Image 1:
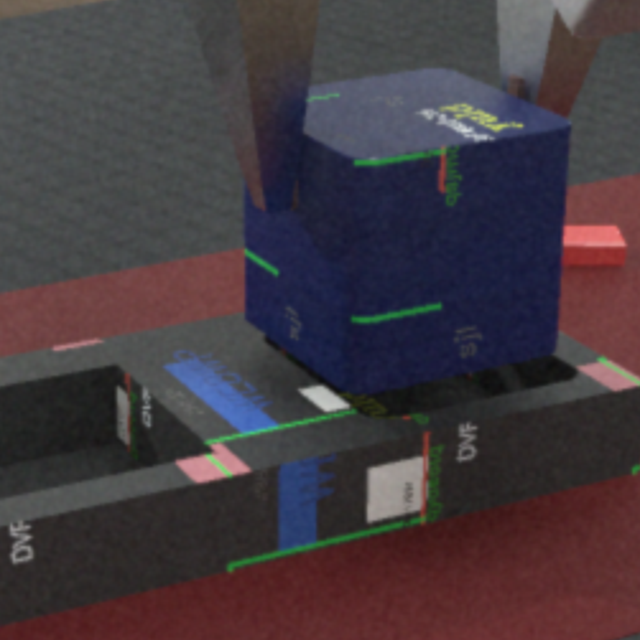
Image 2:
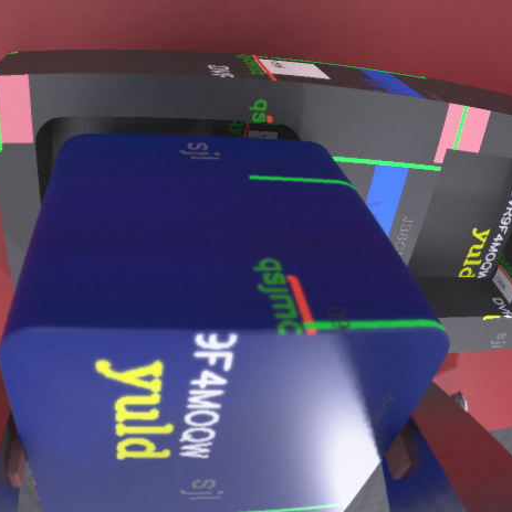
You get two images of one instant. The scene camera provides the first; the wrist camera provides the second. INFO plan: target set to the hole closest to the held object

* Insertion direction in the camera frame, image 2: [0.02, -0.60, 0.80]

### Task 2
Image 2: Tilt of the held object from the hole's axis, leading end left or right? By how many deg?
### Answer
0 degrees
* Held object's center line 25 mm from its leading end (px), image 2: x=201, y=327
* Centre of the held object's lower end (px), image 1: x=397, y=333
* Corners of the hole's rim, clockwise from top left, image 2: x=32, y=117, x=305, y=125, x=264, y=324, x=54, y=321
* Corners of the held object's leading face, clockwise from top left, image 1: x=236, y=315, x=436, y=276, x=567, y=352, x=352, y=399
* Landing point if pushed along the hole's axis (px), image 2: x=189, y=235
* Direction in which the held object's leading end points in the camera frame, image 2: [0.01, -0.60, 0.80]
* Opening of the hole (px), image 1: x=417, y=354
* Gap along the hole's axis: 6.6 mm
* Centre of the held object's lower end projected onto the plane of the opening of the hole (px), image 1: x=396, y=358

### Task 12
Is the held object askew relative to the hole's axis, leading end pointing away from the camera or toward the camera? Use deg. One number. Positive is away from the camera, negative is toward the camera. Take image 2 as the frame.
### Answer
0

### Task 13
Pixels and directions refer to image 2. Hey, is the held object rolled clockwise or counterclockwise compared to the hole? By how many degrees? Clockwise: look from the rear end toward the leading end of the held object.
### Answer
0 degrees

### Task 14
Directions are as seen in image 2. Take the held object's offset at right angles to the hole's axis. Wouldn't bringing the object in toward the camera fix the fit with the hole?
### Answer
Yes

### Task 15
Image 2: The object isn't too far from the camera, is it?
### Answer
Yes, it is.
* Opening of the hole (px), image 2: x=165, y=234
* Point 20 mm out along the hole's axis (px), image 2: x=168, y=286
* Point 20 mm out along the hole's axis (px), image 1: x=420, y=277
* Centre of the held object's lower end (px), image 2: x=191, y=251
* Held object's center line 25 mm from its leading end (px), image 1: x=400, y=235
